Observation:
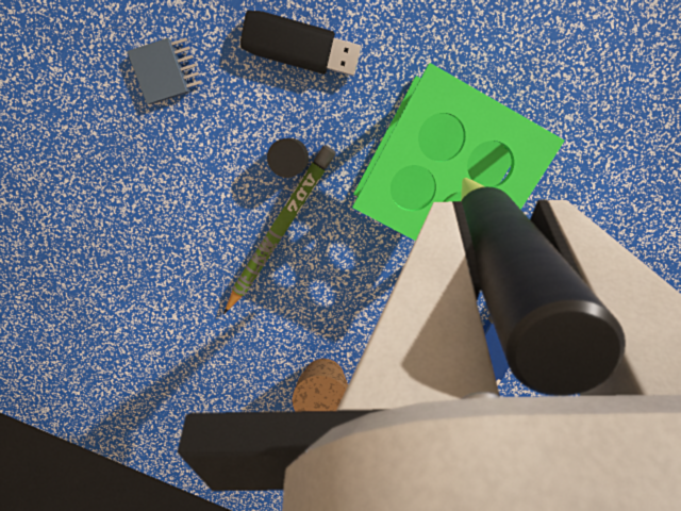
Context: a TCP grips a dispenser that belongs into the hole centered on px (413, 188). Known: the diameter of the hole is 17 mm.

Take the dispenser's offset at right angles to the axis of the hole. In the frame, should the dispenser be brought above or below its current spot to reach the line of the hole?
Below
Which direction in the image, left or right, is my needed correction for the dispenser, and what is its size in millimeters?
Left, 15.0 mm
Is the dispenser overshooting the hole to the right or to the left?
right
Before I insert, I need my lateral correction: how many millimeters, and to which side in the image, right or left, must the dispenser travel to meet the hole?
15.0 mm, left
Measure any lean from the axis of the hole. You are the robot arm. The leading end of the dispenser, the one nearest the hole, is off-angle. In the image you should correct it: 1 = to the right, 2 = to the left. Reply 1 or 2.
2
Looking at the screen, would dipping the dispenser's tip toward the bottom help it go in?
Yes
